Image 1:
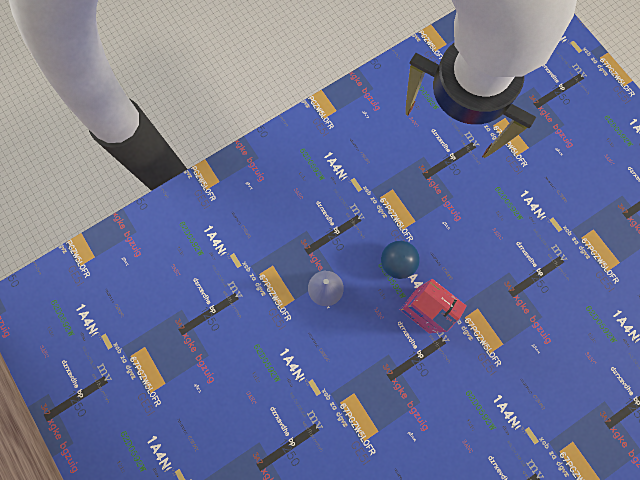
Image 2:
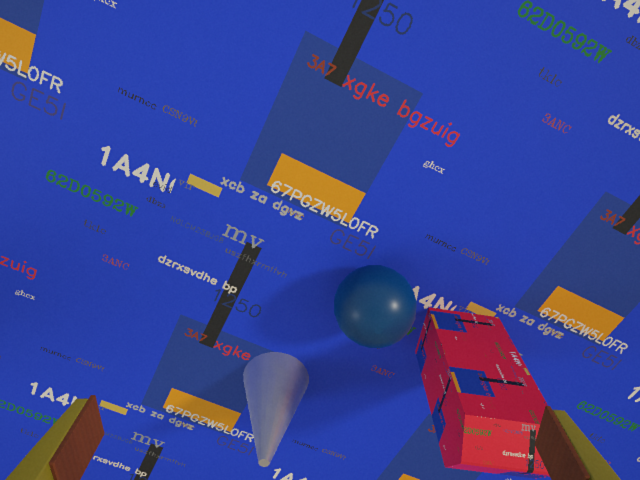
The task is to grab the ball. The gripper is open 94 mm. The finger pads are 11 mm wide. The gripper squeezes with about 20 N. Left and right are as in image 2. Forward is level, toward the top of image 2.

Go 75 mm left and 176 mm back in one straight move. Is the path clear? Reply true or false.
true
